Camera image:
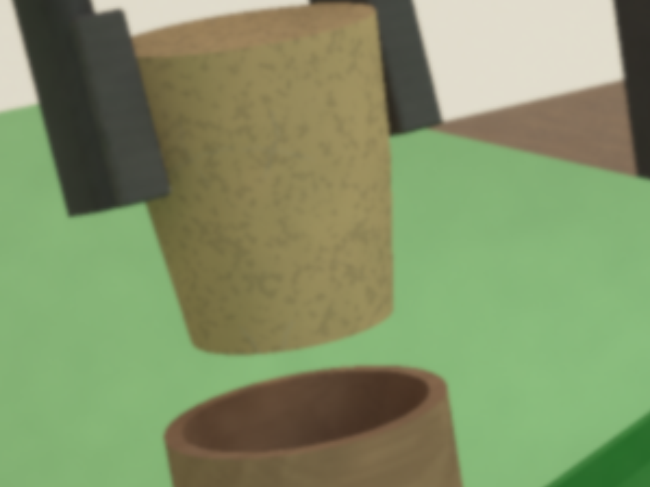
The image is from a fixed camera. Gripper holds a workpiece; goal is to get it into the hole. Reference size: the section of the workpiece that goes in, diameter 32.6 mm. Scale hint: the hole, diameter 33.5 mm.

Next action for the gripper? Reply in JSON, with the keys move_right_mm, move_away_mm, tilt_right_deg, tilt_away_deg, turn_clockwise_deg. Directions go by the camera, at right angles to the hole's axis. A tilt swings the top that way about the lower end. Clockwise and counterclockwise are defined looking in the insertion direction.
{"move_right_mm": -0.2, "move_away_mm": -0.1, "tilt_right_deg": 0, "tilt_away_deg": 0, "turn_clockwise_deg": 0}
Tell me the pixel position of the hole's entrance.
(306, 409)
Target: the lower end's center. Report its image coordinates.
(293, 323)
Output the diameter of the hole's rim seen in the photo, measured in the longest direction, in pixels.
251 px
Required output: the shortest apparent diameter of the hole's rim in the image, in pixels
69 px
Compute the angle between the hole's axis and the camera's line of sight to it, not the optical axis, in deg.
74 degrees
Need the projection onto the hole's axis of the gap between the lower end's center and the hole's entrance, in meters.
0.0122 m
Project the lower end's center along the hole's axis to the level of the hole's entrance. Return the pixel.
(307, 409)
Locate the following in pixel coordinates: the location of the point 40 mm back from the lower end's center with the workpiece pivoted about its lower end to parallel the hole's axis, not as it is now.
(243, 31)
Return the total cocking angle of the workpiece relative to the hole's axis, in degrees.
0 degrees
